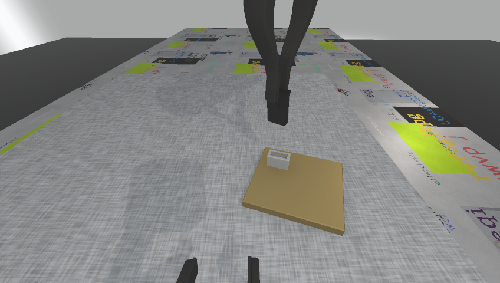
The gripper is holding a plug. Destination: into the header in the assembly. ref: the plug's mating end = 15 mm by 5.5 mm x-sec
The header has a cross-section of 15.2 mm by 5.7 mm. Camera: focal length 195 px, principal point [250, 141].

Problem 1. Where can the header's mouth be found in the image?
[279, 154]
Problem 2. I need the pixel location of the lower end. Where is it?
[277, 122]
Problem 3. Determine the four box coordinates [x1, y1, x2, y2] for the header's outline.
[270, 150, 287, 158]
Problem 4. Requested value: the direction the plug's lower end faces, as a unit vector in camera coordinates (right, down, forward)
[0.08, 0.76, 0.64]
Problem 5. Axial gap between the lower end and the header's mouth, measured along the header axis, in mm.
35.5 mm
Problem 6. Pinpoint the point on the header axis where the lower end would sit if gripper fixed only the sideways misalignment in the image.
[282, 121]
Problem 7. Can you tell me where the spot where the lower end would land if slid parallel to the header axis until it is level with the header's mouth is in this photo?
[274, 155]
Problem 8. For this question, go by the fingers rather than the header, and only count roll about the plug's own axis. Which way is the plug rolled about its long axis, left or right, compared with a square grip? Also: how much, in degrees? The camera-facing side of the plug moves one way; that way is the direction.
4° right
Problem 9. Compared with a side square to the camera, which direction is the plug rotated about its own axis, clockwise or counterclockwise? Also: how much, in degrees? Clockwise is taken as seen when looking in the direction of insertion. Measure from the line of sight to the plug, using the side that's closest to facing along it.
28° clockwise
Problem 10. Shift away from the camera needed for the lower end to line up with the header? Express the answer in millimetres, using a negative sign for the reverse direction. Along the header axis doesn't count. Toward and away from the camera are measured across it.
1.4
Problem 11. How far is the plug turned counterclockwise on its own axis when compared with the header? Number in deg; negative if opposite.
-16
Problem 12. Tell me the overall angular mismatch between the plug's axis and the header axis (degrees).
4
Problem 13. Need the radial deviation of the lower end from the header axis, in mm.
4.2
